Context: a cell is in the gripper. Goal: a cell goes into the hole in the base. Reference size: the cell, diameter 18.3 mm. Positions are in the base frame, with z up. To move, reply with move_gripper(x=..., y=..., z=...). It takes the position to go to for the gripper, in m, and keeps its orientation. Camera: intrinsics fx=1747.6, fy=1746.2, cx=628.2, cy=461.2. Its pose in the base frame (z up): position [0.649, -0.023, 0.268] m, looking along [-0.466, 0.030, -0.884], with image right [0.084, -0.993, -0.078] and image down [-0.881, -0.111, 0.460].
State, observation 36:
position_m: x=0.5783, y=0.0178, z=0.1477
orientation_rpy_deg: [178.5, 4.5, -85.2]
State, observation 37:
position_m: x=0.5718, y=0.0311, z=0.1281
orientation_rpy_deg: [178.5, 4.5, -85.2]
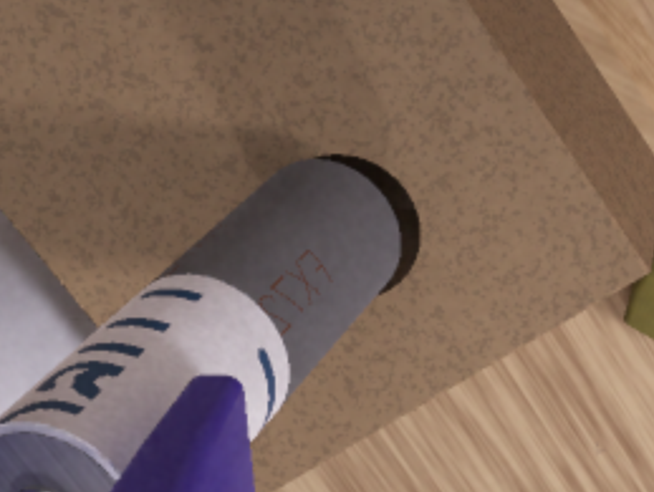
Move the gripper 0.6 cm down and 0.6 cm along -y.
move_gripper(x=0.5718, y=0.0251, z=0.1221)
